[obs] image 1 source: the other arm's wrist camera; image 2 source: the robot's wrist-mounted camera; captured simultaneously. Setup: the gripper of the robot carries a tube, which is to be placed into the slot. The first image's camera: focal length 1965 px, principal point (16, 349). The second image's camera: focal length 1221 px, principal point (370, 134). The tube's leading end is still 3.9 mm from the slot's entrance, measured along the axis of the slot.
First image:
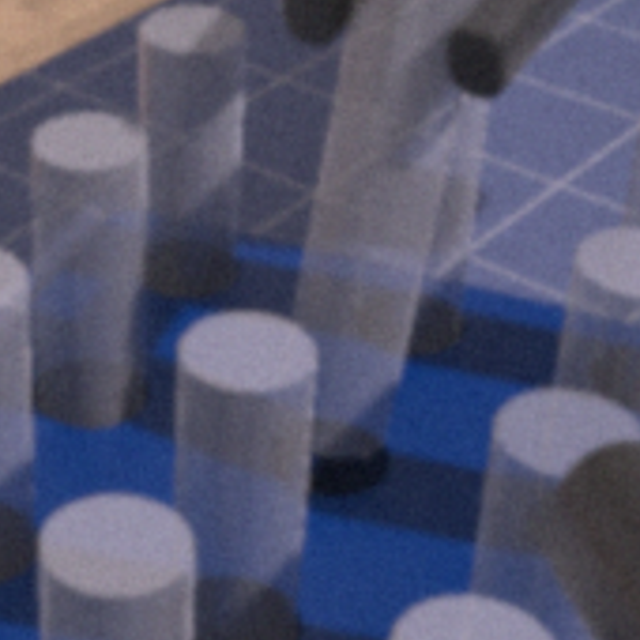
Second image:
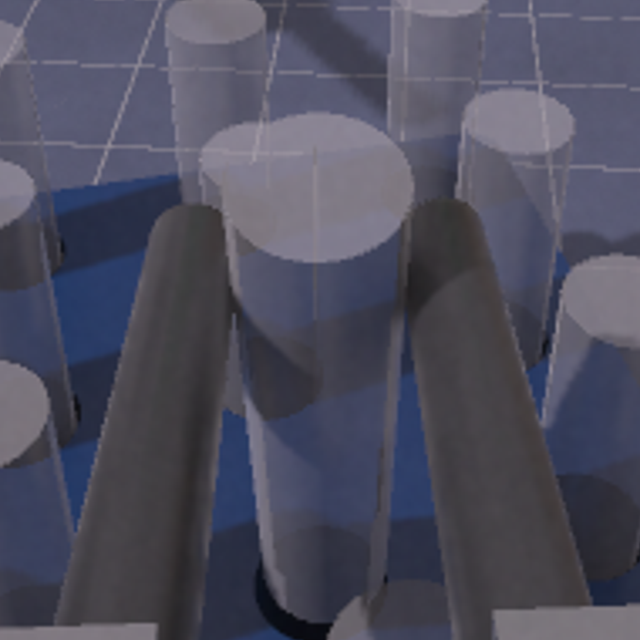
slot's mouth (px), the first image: (328, 457)
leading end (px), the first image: (327, 434)
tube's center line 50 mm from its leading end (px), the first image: (398, 96)
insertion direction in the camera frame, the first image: [0.03, 0.81, 0.58]
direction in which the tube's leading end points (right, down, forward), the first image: [-0.11, 0.89, 0.44]
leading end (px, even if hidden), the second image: (324, 564)
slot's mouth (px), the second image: (320, 582)
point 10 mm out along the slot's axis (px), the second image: (320, 535)
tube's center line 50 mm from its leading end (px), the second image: (320, 360)
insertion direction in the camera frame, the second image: [-0.02, 0.81, 0.59]
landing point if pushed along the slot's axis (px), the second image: (324, 582)
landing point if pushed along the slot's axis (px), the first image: (325, 455)
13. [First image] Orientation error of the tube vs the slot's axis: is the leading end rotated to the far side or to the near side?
near side
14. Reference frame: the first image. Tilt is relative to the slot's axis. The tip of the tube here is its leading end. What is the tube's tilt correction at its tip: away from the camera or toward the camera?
The tip needs 10.4° away from the camera.
